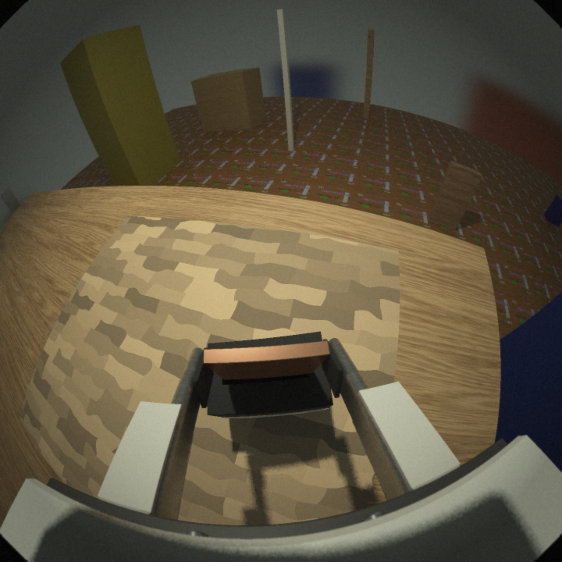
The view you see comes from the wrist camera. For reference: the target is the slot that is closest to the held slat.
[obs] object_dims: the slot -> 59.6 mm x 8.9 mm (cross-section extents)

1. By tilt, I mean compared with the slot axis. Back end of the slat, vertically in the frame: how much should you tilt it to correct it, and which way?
2.3°, up
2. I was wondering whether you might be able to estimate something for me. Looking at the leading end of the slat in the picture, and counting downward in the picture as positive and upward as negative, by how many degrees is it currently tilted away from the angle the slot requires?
-2.3°
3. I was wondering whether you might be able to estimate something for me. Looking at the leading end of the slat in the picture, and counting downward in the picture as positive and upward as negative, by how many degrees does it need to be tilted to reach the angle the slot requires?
+2.3°
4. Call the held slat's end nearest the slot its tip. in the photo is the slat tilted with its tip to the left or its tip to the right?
left
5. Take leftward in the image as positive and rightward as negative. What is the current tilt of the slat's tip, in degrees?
6.6°
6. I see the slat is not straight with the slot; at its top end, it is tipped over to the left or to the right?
It is tipped to the right.
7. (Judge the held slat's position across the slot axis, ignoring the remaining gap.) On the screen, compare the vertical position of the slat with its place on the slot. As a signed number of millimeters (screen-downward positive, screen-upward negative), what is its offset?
-1.1 mm
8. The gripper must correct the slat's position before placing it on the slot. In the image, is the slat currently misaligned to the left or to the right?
To the right
